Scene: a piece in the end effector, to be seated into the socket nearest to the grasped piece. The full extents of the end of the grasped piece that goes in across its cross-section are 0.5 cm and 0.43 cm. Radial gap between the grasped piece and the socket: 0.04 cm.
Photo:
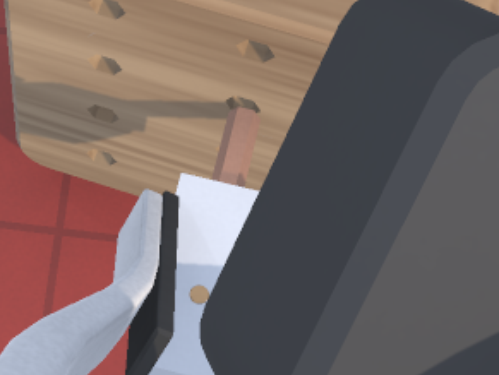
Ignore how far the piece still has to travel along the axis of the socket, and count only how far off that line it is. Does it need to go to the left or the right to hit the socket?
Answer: left
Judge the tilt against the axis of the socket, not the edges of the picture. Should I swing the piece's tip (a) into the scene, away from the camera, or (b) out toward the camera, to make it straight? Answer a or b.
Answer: b
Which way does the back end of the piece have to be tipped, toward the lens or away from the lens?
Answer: Away from the lens
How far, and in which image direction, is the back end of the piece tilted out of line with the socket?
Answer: 4° to the right
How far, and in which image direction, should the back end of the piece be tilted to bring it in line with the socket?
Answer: 4° to the left
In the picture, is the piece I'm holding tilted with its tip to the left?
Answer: Yes
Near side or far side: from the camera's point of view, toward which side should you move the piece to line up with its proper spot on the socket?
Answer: Near side
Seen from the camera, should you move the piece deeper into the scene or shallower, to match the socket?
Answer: Shallower
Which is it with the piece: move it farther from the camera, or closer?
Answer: Move it closer to the camera, 1.3 mm.
